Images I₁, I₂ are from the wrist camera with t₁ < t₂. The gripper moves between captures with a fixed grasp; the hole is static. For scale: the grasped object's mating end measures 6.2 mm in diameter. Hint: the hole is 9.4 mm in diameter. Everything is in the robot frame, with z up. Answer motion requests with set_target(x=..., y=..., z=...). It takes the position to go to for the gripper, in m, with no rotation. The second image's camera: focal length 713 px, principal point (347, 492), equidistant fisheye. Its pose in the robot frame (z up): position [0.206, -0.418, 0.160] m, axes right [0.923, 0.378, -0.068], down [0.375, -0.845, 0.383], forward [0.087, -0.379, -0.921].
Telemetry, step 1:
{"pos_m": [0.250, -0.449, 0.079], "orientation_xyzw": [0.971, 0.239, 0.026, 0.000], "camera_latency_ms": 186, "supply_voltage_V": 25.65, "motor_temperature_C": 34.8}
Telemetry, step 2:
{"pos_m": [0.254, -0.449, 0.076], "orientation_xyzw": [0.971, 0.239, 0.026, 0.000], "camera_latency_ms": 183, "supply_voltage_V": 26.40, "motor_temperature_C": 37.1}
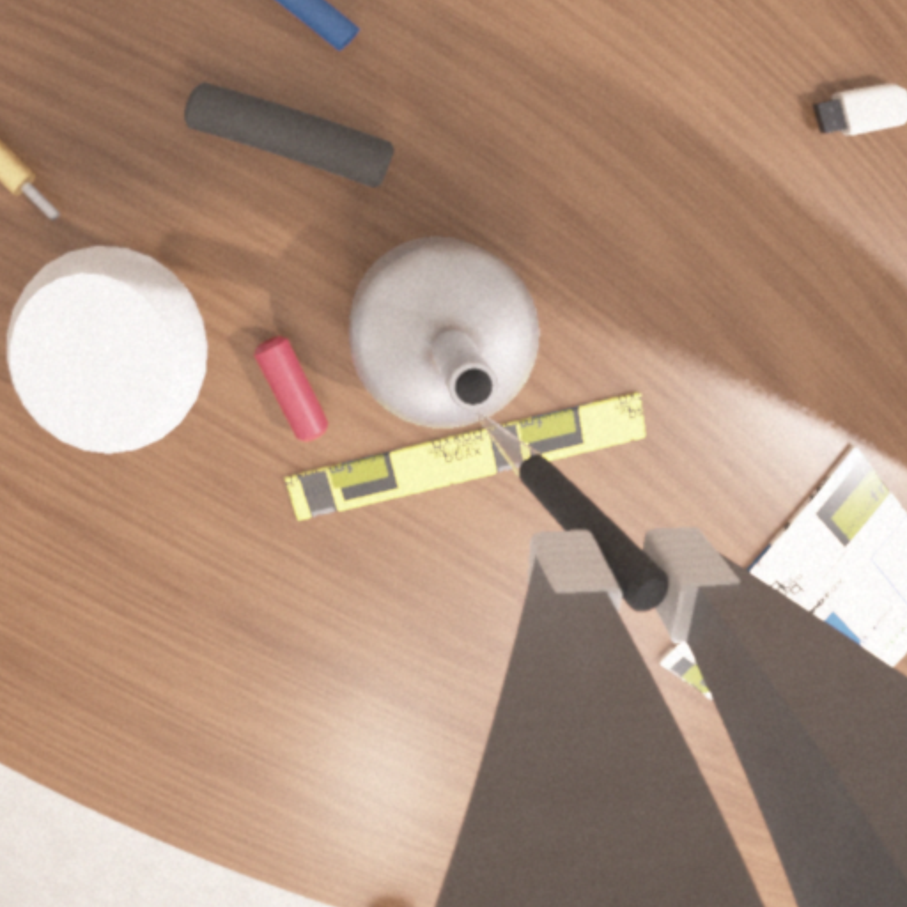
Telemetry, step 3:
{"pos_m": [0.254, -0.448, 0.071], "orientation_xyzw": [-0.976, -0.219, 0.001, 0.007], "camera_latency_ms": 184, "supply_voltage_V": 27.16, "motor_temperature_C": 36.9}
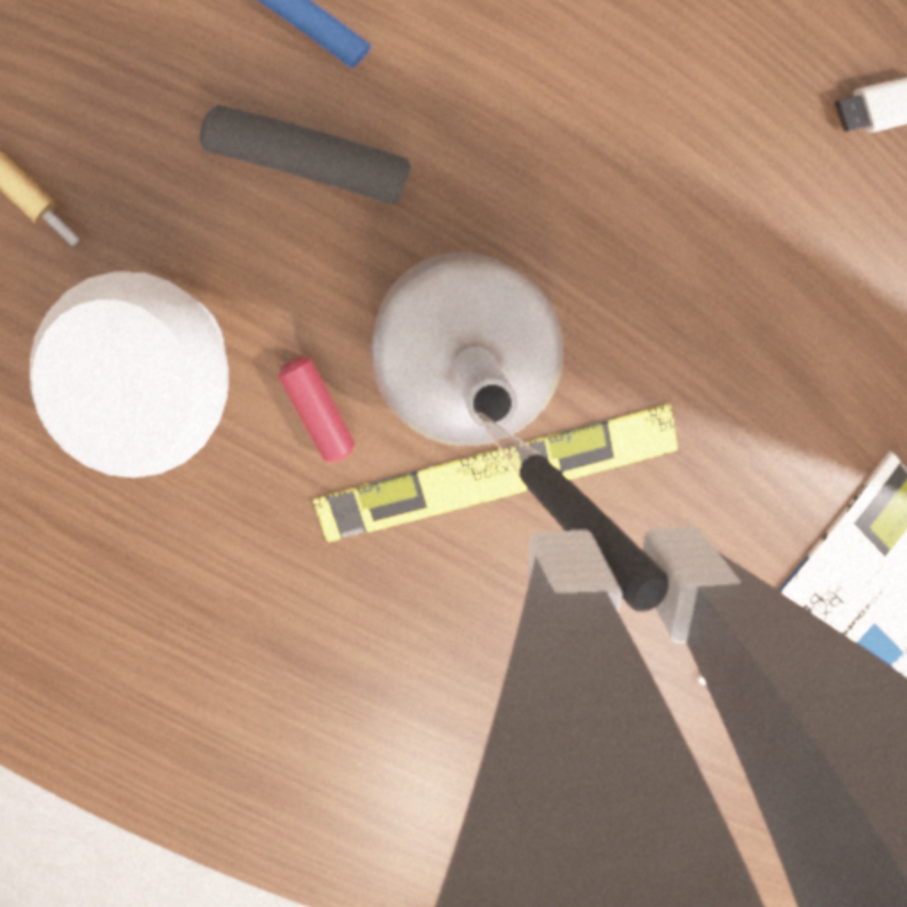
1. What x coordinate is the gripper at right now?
0.254
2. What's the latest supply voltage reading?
27.16 V
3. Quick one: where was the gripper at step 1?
[0.250, -0.449, 0.079]
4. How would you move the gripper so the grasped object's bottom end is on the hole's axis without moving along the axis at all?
set_target(x=0.256, y=-0.445, z=0.071)
